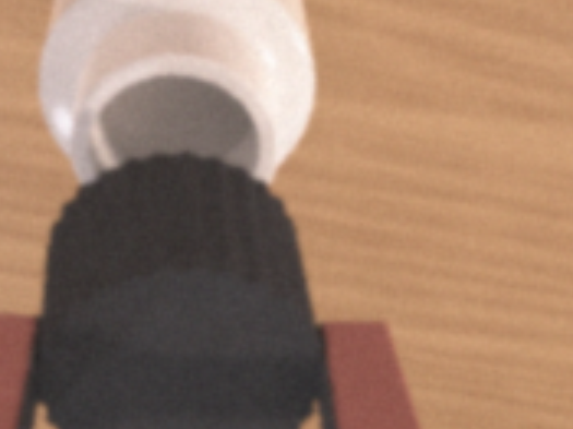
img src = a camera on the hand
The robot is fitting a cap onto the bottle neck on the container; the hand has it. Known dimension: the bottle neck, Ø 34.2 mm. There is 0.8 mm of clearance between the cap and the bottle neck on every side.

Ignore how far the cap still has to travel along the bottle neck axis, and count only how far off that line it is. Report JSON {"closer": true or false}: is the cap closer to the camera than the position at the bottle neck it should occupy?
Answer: {"closer": false}

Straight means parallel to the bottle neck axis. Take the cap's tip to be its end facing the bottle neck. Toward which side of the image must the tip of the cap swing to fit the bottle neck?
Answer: Right

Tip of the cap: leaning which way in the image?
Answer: Left
